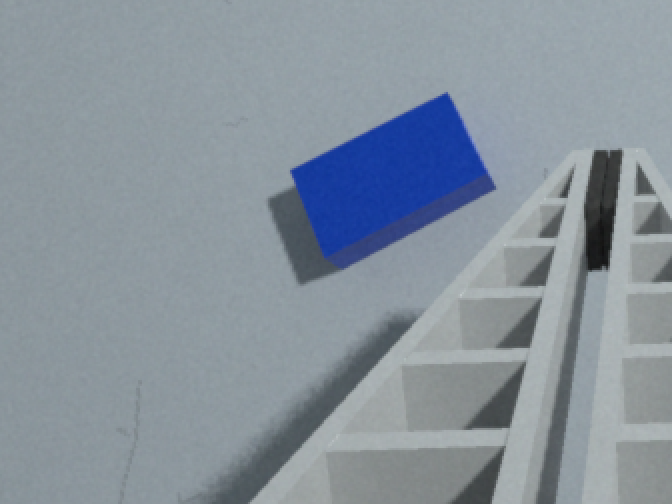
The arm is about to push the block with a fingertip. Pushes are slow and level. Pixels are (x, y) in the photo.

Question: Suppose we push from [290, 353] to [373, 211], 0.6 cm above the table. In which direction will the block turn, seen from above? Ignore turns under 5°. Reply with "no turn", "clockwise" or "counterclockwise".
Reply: clockwise
